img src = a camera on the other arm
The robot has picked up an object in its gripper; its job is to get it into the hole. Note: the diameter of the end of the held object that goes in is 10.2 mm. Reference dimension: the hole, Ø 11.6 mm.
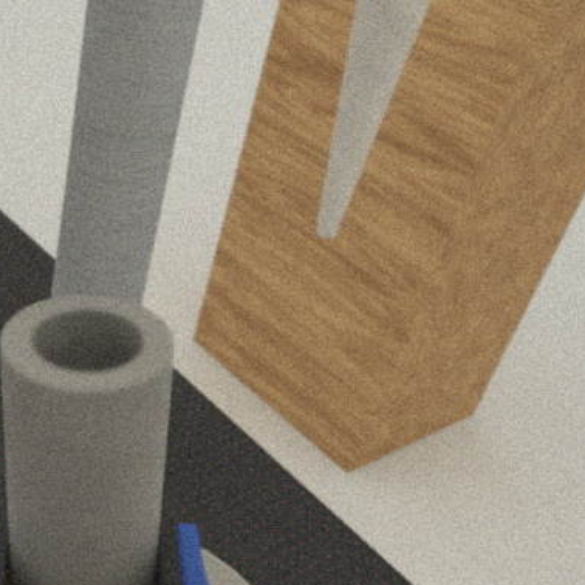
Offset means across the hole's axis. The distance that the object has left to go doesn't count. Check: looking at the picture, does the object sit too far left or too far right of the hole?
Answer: Too far right

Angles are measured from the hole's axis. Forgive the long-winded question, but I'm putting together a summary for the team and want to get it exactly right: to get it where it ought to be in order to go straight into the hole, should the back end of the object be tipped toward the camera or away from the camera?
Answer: Away

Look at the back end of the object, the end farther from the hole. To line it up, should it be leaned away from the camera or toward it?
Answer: Away

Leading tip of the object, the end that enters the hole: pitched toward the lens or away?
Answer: Away

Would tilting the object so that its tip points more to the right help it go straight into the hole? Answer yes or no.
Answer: yes

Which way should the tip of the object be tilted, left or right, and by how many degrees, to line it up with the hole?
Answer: Right, 4 degrees

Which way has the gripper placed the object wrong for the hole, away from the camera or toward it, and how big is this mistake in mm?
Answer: Away from the camera, 12 mm.

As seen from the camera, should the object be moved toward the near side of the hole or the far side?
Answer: near
